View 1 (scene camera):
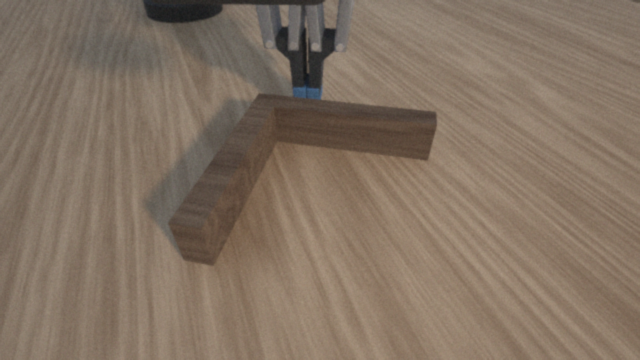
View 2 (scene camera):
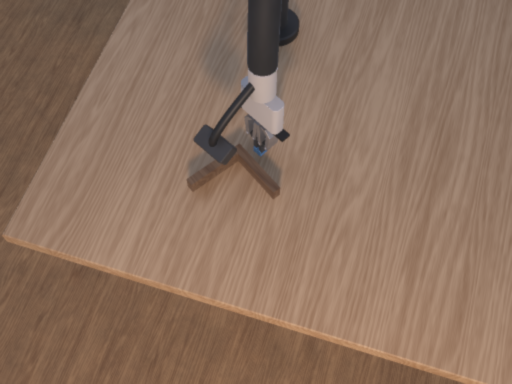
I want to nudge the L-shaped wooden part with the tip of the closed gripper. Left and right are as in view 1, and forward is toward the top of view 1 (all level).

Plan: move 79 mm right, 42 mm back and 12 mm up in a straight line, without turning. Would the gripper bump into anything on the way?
Yes
